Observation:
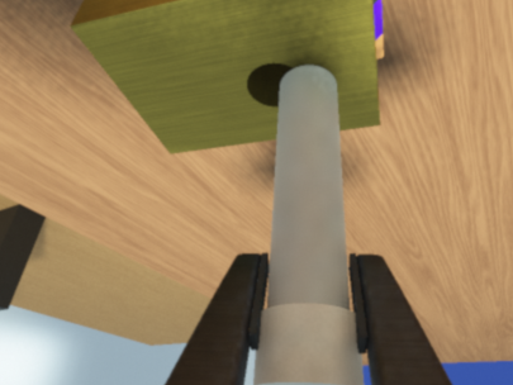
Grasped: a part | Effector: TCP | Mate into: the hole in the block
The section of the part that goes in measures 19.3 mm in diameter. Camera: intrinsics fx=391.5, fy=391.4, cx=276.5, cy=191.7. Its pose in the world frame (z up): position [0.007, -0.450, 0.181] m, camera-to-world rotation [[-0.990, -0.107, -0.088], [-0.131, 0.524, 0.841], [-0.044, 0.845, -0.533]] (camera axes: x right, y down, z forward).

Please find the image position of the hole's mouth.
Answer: [275, 86]
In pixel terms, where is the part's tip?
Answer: [308, 86]
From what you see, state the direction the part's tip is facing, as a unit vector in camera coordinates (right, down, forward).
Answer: [0.04, -0.83, 0.55]
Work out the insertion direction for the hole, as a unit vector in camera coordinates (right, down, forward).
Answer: [0.04, -0.84, 0.53]
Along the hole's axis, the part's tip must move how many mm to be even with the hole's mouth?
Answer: 0.9 mm
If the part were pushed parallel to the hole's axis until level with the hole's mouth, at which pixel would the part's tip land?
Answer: [308, 84]
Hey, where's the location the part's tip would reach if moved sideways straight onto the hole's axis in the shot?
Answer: [275, 88]
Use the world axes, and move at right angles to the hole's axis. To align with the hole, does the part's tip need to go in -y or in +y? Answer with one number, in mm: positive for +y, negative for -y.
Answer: 2.6
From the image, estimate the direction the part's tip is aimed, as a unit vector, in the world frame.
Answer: [0.00, 0.02, -1.00]
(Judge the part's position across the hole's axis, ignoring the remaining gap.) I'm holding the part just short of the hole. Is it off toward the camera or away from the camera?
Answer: It's off toward the camera.
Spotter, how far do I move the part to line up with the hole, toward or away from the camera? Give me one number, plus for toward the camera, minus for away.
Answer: -1.1 mm
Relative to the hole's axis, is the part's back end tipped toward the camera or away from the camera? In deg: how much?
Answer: 1° toward
